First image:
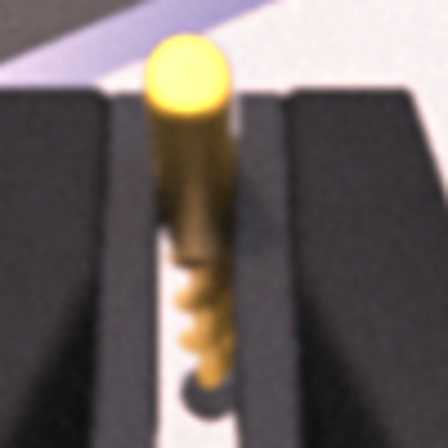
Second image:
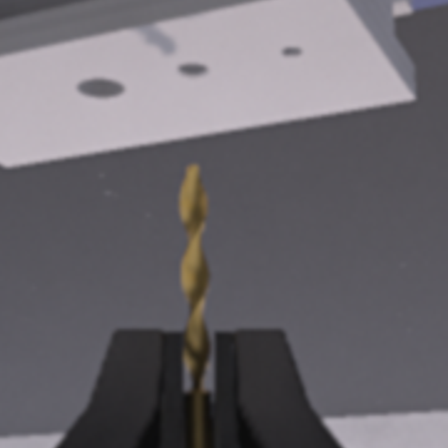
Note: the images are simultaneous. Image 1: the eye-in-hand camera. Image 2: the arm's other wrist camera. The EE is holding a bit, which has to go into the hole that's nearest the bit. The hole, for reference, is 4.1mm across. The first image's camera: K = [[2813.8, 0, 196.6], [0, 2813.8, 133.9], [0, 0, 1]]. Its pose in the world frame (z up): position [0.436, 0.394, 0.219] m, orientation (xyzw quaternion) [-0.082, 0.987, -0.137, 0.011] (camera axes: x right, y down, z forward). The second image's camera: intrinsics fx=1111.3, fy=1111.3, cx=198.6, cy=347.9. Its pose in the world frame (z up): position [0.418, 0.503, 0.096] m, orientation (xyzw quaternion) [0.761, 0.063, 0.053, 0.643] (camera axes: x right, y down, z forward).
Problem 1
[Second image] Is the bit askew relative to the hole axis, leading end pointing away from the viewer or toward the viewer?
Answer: toward
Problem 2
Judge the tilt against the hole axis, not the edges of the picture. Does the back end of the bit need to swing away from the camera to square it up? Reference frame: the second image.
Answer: No
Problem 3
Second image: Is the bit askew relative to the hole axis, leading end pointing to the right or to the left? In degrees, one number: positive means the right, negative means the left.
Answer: -1
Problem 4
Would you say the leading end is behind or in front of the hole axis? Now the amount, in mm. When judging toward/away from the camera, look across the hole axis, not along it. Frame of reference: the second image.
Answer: in front, 0.5 mm
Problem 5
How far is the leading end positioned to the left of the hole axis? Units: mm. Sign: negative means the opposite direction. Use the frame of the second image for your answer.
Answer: -0.1
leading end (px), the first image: [209, 357]
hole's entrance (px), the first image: [210, 391]
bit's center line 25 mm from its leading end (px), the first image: [201, 252]
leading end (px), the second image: [193, 169]
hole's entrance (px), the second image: [192, 70]
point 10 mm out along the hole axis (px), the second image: [192, 139]
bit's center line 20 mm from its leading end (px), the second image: [196, 314]
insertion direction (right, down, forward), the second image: [0.00, -0.99, 0.17]
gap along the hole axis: 14.3 mm
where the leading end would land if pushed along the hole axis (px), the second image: [193, 69]
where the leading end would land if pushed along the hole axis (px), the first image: [208, 399]
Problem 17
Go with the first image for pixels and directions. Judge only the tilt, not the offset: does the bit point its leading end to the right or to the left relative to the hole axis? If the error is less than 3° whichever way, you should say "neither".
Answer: neither
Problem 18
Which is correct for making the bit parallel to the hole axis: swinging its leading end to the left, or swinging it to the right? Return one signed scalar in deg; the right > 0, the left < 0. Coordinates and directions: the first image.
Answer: -1
